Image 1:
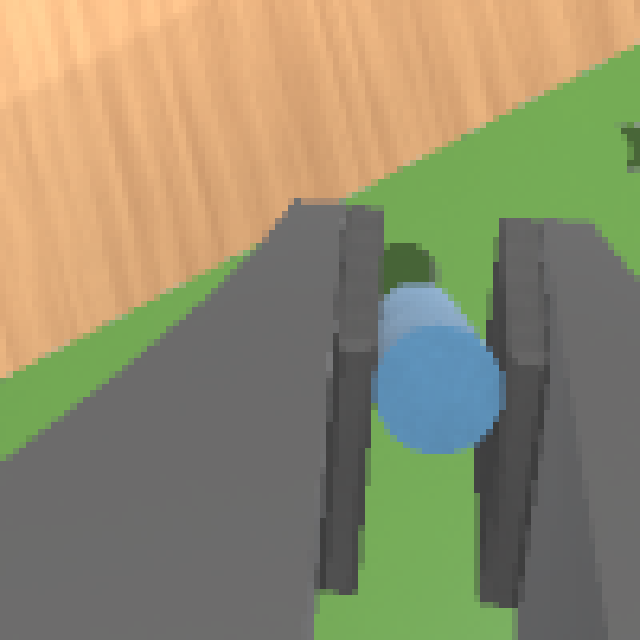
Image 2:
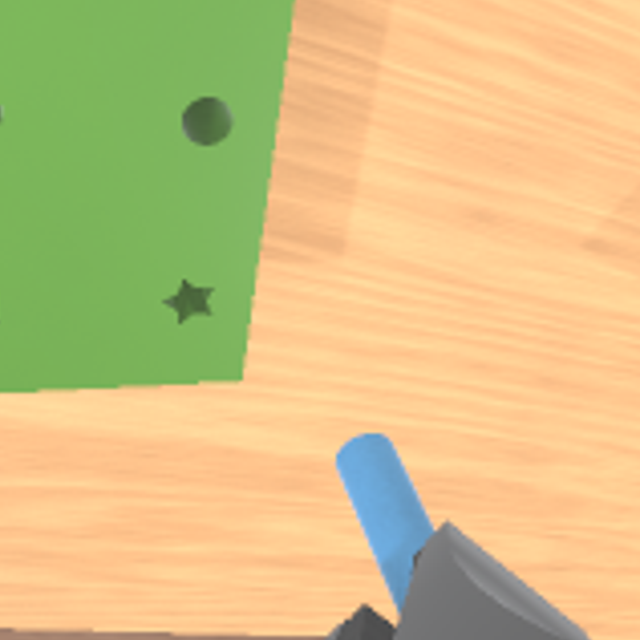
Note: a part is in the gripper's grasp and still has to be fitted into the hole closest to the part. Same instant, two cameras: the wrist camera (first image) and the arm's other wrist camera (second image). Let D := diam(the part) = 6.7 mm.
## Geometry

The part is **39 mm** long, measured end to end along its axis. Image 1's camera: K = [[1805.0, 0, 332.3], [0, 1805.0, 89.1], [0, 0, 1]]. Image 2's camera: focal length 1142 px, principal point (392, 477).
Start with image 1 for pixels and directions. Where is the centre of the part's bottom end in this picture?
(417, 329)
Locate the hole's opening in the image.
(404, 276)
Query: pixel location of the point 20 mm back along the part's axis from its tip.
(426, 355)
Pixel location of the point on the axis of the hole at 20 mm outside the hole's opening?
(408, 286)
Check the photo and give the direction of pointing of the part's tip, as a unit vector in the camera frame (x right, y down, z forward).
[0.02, 0.05, 1.00]
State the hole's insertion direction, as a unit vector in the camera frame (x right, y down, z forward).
[0.02, 0.05, 1.00]
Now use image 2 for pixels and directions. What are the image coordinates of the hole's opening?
(207, 121)
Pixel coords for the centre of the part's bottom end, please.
(364, 456)
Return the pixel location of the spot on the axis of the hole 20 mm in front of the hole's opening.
(237, 188)
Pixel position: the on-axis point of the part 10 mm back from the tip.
(394, 521)
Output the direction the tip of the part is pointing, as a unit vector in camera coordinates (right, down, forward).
[-0.32, -0.68, 0.66]
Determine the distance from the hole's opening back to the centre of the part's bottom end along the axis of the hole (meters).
0.0772 m
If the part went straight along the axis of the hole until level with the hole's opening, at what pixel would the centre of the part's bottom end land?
(210, 118)
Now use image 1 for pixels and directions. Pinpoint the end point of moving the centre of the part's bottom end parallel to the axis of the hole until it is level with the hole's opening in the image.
(397, 275)
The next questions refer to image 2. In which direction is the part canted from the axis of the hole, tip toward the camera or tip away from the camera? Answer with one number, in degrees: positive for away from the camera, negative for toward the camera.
0
